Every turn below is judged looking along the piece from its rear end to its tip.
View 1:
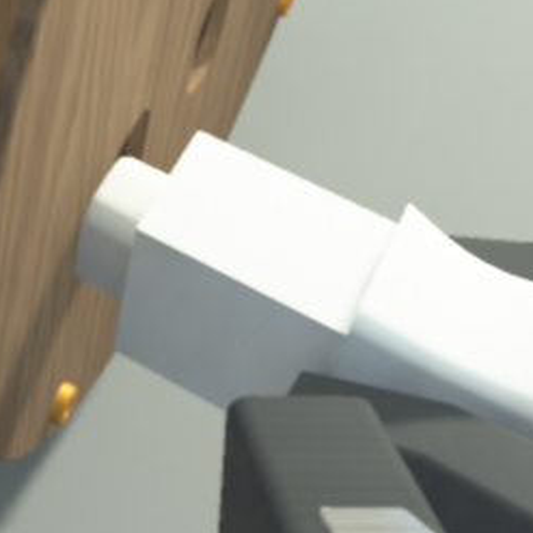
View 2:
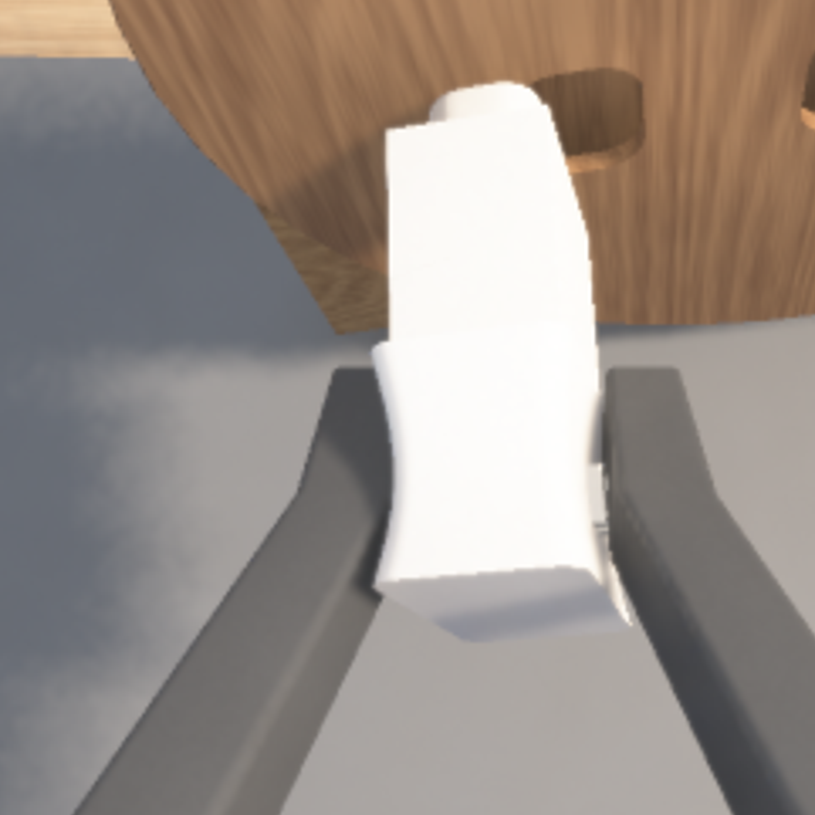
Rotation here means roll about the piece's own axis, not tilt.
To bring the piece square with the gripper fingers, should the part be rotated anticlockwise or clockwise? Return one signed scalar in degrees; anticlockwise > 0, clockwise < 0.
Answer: -12

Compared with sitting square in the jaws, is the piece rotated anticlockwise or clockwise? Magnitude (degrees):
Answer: anticlockwise, 12°
